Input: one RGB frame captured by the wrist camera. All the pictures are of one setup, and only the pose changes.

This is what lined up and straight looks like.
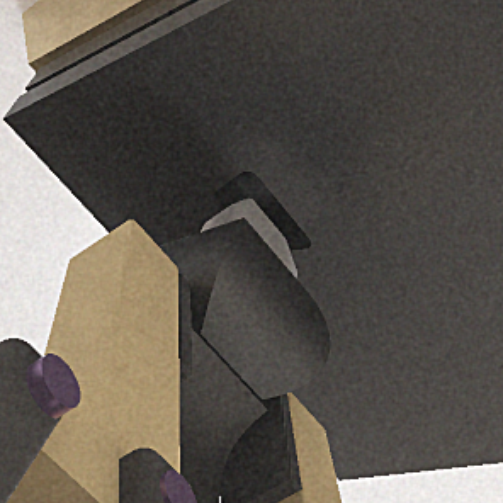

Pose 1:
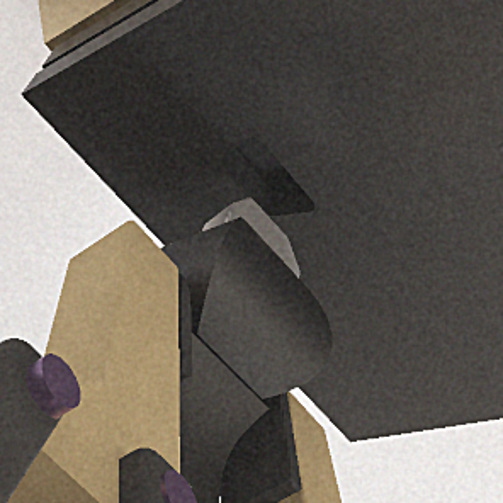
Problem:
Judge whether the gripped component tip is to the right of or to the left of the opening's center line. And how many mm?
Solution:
right, 1 mm

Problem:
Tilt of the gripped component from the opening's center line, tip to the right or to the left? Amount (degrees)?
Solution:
0 degrees

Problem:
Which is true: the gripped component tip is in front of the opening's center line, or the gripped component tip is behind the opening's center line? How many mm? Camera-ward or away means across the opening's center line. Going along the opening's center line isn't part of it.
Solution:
in front, 2 mm
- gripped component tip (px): (257, 223)
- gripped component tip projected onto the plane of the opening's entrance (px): (275, 176)

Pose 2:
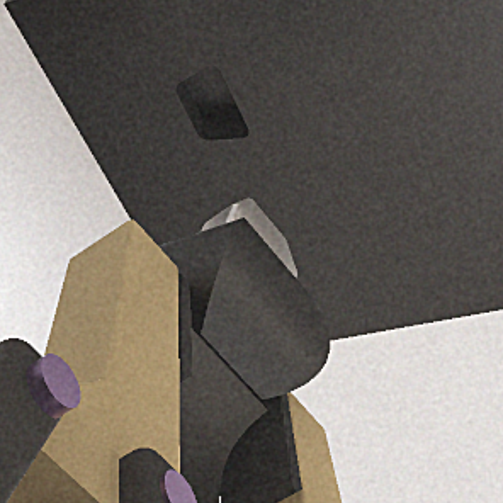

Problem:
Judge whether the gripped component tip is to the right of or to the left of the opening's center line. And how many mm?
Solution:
right, 11 mm

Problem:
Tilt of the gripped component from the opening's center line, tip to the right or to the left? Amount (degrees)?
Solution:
right, 8 degrees

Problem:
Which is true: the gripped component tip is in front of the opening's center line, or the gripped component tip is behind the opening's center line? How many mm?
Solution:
in front, 7 mm
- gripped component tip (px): (255, 224)
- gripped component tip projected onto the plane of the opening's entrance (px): (279, 87)

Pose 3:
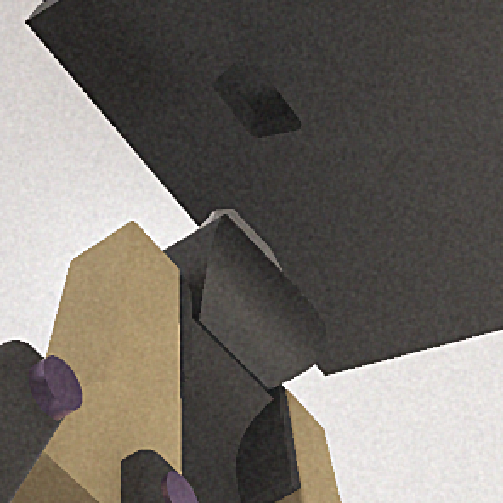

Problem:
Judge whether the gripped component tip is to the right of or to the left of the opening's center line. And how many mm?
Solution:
right, 5 mm

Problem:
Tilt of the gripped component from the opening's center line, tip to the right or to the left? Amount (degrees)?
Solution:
left, 2 degrees

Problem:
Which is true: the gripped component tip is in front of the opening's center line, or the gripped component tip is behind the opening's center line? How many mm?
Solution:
behind, 4 mm
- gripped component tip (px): (238, 236)
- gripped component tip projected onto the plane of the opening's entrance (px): (276, 131)

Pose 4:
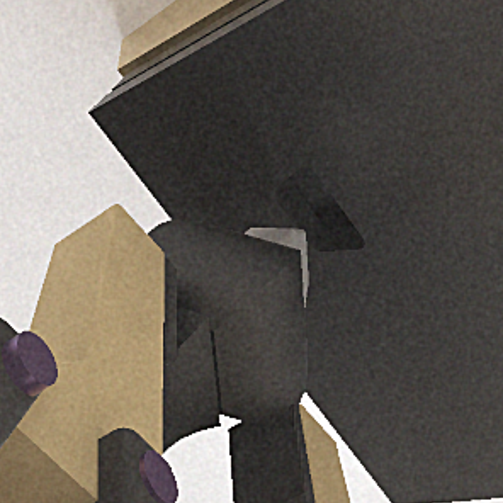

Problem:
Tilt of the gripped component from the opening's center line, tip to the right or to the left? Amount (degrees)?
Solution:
right, 11 degrees

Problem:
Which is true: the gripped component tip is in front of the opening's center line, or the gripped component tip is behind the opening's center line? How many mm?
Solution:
in front, 2 mm
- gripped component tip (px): (291, 253)
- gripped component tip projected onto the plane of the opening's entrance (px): (320, 205)
